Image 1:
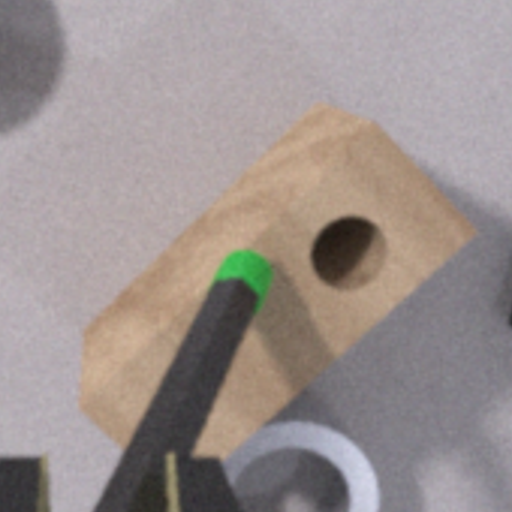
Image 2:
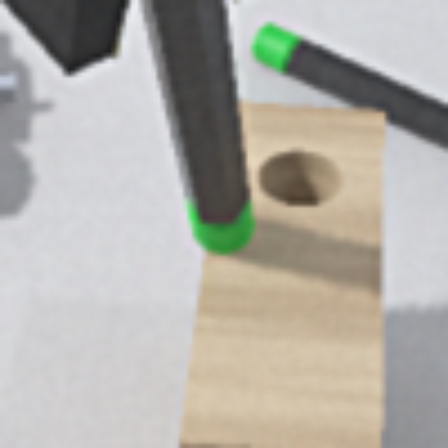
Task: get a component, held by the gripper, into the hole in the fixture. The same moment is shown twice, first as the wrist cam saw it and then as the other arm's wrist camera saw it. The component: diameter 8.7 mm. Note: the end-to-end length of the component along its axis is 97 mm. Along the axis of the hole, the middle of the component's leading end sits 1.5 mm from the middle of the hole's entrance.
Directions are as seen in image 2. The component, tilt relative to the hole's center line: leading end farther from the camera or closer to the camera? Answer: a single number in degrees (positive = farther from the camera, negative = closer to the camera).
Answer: 24
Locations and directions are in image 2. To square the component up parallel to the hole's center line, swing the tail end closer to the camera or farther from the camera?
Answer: farther
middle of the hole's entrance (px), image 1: (348, 253)
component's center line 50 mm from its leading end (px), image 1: (160, 450)
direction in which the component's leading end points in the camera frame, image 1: [0.35, -0.51, 0.78]
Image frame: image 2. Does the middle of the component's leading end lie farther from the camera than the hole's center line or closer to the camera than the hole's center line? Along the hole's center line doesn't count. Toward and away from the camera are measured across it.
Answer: closer
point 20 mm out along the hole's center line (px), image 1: (378, 282)
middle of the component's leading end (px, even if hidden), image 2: (223, 228)
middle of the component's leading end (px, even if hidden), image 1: (247, 270)
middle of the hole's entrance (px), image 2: (300, 178)
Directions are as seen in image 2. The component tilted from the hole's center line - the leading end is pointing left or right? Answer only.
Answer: right
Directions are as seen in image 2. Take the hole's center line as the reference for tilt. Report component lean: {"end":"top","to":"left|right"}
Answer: {"end":"top","to":"left"}
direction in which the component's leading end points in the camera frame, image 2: [-0.01, 0.27, 0.96]
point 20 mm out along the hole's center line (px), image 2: (307, 61)
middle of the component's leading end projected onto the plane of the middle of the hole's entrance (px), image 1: (246, 268)
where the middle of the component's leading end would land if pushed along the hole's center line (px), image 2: (223, 236)
